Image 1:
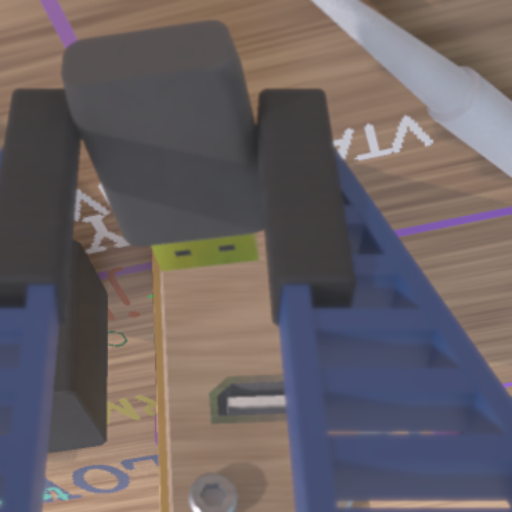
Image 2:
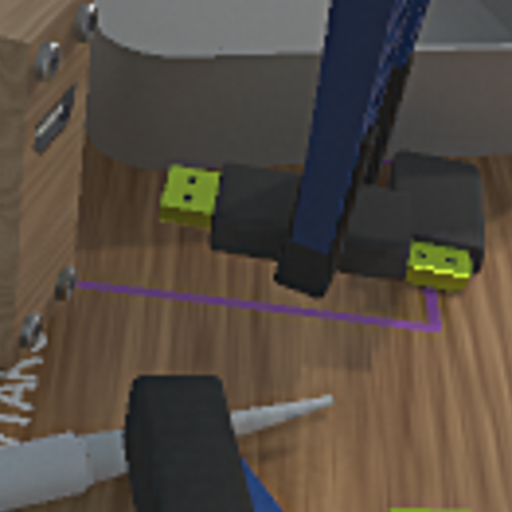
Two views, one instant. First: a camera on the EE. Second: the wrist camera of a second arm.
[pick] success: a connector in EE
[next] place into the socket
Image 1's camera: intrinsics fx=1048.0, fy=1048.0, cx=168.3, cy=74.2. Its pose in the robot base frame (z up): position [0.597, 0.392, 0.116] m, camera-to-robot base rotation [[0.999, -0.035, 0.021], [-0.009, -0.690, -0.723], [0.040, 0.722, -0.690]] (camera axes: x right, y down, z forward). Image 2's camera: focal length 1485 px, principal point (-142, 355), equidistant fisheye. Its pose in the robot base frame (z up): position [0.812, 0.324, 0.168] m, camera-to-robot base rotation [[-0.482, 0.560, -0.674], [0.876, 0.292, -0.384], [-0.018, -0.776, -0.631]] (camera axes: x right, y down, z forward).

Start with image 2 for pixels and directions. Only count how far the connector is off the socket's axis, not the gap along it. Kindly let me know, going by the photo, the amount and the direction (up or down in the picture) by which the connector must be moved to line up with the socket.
Up, 7 mm

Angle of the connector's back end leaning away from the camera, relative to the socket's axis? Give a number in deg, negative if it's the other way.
10.0

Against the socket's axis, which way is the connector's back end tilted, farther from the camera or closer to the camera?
Farther

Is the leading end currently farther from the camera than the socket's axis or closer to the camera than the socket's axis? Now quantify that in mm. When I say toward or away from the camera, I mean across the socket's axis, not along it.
14 mm farther

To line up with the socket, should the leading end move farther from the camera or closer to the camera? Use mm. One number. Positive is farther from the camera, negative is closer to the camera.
-14

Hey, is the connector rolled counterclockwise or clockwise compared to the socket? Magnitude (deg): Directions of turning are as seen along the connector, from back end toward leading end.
2.3° clockwise

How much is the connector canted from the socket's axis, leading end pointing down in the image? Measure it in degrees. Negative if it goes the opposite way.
6.8
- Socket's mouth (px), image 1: (266, 398)
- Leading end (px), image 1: (209, 253)
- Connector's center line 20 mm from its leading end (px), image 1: (182, 169)
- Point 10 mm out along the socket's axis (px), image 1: (271, 364)
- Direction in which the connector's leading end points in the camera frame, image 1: [0.20, 0.67, 0.72]
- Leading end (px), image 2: (164, 196)
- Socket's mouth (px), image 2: (54, 122)
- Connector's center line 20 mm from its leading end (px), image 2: (279, 215)
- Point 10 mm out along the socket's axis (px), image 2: (111, 137)
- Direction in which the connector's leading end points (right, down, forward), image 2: [-0.95, -0.17, 0.25]
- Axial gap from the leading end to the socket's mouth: 18 mm
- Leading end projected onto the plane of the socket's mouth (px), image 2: (68, 168)
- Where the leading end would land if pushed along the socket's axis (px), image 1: (206, 318)

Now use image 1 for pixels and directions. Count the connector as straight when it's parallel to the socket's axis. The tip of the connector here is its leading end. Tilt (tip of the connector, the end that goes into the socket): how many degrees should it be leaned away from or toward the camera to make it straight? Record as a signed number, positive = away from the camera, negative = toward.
-2.5°

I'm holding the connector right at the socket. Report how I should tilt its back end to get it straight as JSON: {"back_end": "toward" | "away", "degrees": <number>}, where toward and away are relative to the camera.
{"back_end": "away", "degrees": 2.5}
